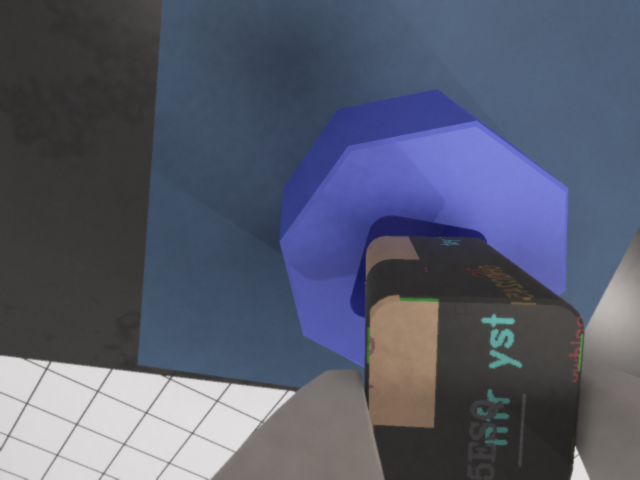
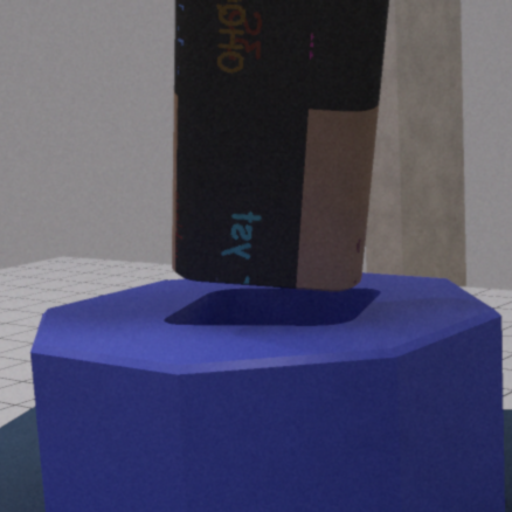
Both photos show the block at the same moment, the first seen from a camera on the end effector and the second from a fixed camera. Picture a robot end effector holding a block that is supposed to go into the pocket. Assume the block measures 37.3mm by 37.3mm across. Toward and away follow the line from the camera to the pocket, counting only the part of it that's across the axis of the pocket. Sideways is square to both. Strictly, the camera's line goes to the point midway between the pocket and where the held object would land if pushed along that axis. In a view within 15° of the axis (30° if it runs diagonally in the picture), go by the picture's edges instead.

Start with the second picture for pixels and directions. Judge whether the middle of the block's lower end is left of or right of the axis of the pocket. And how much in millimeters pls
left, 0.5 mm

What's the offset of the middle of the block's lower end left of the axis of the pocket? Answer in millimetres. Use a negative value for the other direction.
0.5

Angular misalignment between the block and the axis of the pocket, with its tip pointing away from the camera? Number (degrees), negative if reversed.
18

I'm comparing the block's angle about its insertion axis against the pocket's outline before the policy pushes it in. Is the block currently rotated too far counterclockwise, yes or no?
Yes.

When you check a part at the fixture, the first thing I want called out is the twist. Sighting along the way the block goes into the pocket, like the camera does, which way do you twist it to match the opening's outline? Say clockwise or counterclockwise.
clockwise

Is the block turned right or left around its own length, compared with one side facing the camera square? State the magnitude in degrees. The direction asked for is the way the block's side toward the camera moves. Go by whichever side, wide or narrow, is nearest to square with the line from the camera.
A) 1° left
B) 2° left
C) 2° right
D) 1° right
B

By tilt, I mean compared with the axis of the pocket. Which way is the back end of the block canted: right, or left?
It's canted right.
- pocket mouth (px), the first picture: (416, 275)
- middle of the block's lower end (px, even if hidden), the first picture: (426, 296)
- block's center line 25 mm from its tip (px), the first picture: (437, 321)
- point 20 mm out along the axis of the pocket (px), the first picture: (430, 310)
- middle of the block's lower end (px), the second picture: (270, 246)
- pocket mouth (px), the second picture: (275, 305)
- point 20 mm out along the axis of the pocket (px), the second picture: (270, 208)
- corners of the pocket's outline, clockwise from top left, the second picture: (153, 325), (215, 288), (386, 287), (347, 326)
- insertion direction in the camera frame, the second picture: [0.06, 0.98, 0.21]
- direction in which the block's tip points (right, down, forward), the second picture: [-0.04, 0.86, 0.51]
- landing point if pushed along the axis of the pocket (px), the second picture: (273, 305)
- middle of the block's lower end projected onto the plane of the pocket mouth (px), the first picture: (418, 275)
